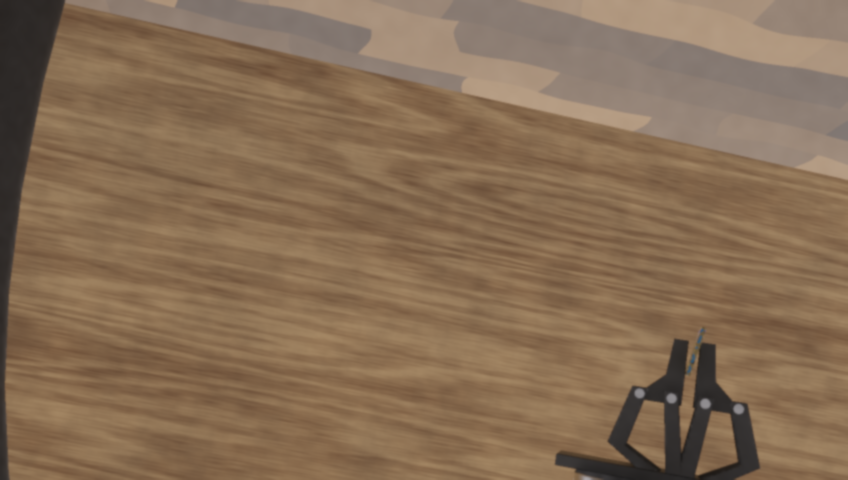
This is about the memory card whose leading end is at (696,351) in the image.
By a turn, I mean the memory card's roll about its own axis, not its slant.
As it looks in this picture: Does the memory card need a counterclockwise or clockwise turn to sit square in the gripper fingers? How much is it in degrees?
counterclockwise, 11°
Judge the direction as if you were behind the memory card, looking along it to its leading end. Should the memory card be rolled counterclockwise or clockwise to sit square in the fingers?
clockwise
